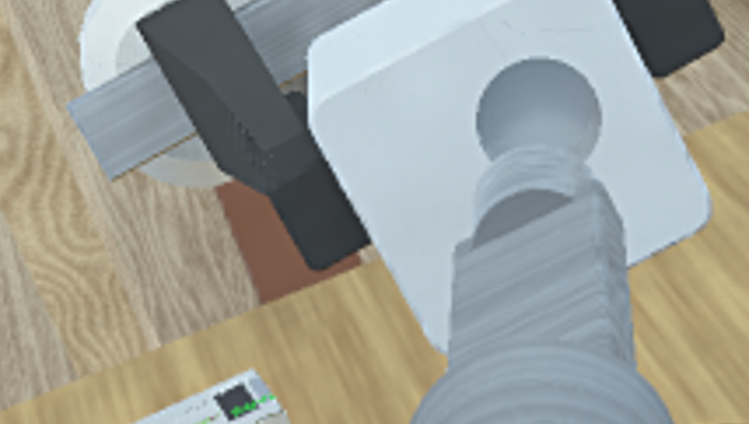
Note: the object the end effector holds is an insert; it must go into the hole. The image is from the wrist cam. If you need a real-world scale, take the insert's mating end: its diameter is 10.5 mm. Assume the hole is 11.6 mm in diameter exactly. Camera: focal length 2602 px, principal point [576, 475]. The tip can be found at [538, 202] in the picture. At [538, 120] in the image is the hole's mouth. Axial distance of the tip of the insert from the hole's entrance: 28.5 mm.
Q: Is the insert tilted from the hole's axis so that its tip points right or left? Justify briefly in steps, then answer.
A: Tip at [538, 202]
30 mm back along its center line: [540, 356]
If it were straight, that would be at [575, 301]
The difference has a component of 34.4 px left
At about 14.02 px/mm, that's 34.4 / 14.02 = 2.5 mm
Its rear end leans asin(2.5 / 30) = 5° that way, so its tip points right
Answer: Right
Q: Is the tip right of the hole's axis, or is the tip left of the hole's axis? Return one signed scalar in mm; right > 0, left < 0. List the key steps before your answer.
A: Tip at [538, 202], hole at [538, 120]
Gap along the axis ≈ 28.5 mm
Pushed straight in, it lands at [511, 130]
Its miss has a component of 27.9 px left
Scale that way ≈ 10.85 px/mm
Offset = 27.9 / 10.85 = 2.6 mm
Answer: -2.6
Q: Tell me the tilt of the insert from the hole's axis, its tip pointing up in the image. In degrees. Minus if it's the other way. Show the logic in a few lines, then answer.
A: Tip at [538, 202]
30 mm back along its center line: [540, 356]
If it were straight, that would be at [575, 301]
The difference has a component of 56.1 px down in the image
At about 13.55 px/mm, that's 56.1 / 13.55 = 4.1 mm
Its rear end leans asin(4.1 / 30) = 8° that way, so its tip points up in the image
Answer: 8
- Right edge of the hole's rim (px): [601, 119]
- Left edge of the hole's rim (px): [476, 122]
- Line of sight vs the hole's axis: 13°
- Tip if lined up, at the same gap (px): [569, 191]
